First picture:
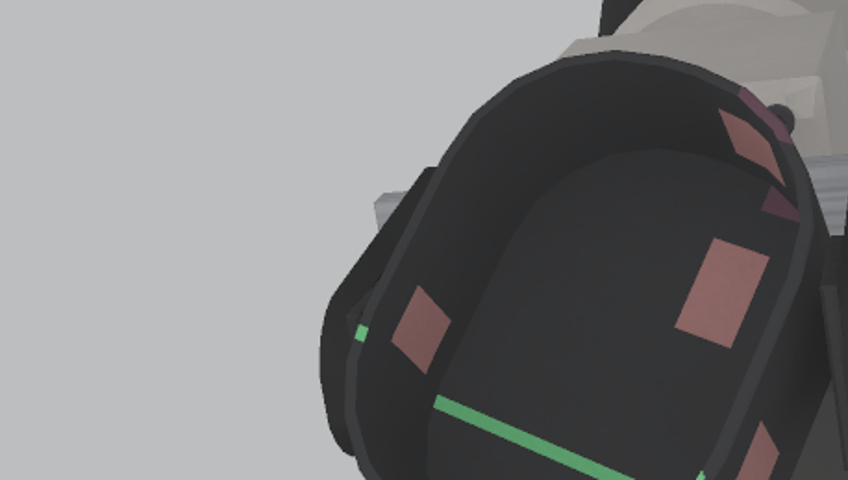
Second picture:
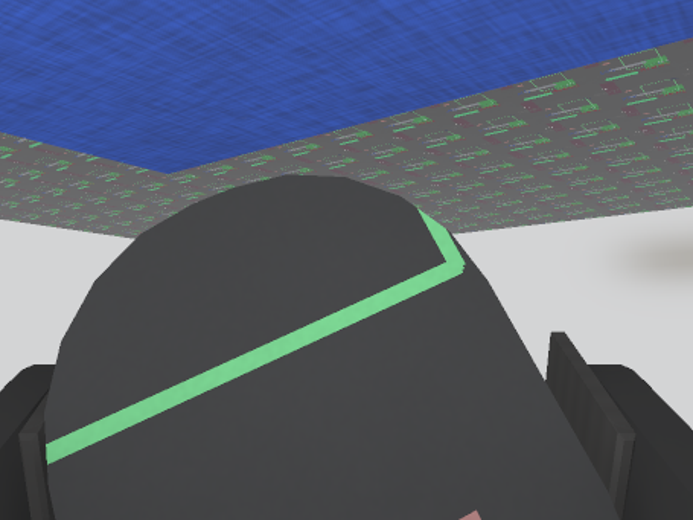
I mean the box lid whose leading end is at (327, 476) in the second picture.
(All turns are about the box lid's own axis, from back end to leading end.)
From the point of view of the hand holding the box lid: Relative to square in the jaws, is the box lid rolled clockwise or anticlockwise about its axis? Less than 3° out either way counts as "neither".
Anticlockwise
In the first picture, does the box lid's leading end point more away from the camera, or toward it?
Toward
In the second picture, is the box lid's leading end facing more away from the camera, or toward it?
Away
